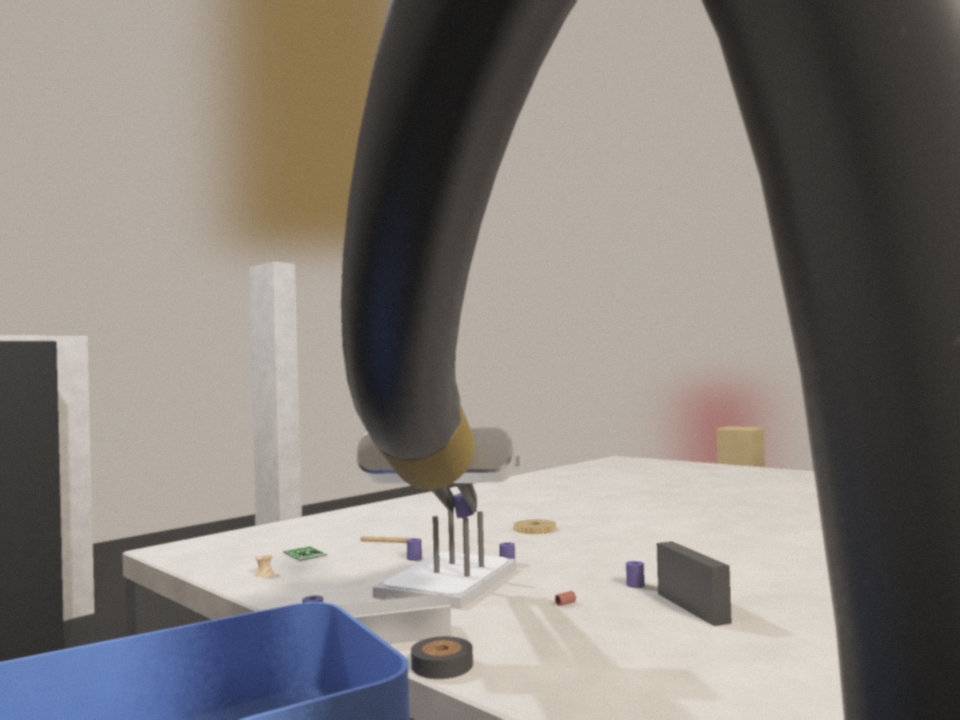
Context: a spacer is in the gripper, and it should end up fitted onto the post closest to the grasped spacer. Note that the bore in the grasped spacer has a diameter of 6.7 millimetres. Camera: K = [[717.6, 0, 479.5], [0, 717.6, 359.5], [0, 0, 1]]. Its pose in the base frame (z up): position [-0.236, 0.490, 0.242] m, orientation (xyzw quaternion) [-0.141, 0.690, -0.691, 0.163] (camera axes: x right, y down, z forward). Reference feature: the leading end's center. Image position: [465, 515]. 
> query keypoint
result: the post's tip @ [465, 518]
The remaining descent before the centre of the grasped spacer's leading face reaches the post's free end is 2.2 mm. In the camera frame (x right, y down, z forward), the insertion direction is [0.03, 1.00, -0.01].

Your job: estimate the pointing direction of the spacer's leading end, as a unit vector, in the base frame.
[-0.18, -0.06, -0.98]
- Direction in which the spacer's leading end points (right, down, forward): [0.22, 0.98, -0.03]
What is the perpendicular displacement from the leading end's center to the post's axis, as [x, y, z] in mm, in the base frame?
[0.1, 0.0, 0.0]
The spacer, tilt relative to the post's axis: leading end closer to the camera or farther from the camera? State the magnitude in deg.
1° closer
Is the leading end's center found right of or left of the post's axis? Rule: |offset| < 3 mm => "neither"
neither
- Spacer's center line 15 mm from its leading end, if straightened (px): [465, 499]
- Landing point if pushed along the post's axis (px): [465, 518]
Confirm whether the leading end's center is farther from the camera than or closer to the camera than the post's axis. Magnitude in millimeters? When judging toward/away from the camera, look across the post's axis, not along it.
Unclear from this view: probably between 3.0 mm closer and 16.0 mm farther. I'd look again from closer, or from another side.
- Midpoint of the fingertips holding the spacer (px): [464, 505]
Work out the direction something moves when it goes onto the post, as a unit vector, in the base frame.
[0.00, 0.00, -1.00]
